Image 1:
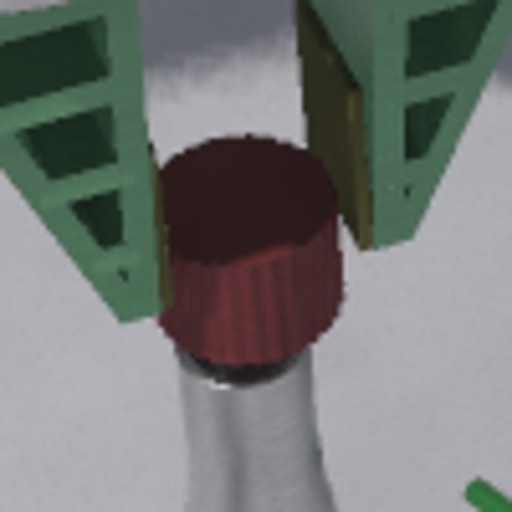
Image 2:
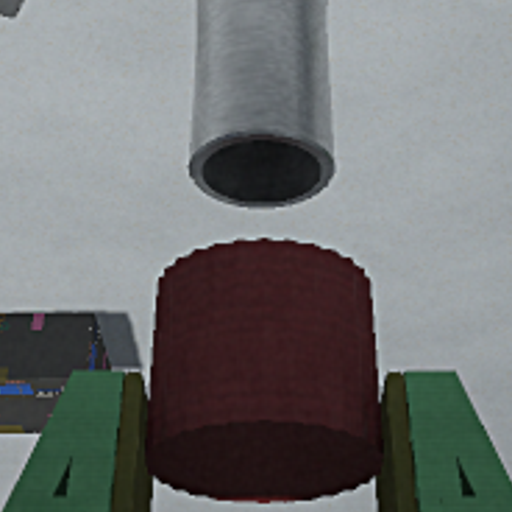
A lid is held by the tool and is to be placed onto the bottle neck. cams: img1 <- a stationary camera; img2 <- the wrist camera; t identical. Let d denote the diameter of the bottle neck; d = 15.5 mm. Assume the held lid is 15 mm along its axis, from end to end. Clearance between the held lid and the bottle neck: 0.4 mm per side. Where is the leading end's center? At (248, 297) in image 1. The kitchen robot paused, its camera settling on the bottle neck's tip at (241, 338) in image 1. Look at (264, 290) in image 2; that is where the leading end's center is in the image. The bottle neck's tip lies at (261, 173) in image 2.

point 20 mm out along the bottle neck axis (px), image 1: (227, 209)
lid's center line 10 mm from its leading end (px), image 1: (241, 231)
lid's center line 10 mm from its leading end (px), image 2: (264, 404)
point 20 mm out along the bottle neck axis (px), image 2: (261, 386)
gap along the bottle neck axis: 10 mm
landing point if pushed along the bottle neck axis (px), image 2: (264, 192)
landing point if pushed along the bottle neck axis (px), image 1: (255, 361)
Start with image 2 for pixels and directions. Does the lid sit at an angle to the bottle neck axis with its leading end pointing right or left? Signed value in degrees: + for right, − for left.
0.0
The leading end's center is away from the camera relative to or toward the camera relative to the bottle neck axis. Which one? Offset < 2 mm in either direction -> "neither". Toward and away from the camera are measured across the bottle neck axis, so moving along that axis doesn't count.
away
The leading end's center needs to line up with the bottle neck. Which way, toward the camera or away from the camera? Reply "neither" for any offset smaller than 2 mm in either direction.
toward
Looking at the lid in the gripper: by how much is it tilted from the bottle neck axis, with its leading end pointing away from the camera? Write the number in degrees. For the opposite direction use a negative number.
0.0
